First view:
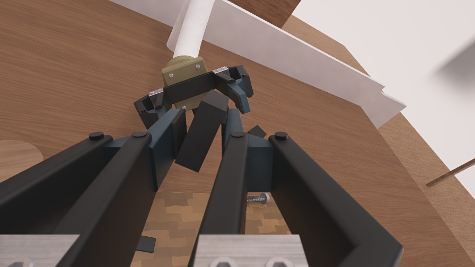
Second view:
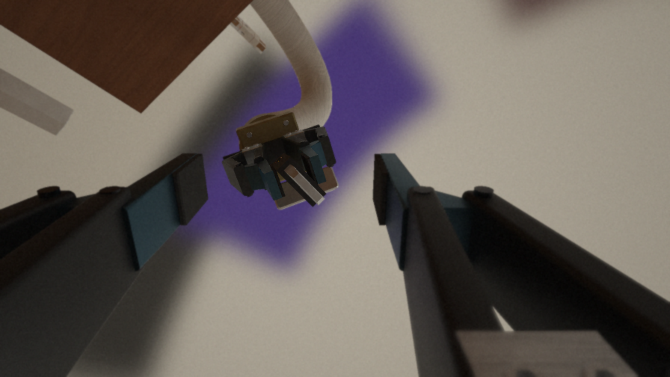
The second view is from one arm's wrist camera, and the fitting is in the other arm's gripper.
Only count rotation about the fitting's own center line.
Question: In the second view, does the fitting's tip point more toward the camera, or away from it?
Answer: toward
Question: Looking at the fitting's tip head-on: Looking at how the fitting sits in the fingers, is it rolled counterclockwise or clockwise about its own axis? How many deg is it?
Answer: counterclockwise, 25 deg
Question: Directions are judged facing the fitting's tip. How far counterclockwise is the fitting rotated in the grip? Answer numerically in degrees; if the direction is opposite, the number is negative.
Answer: 25
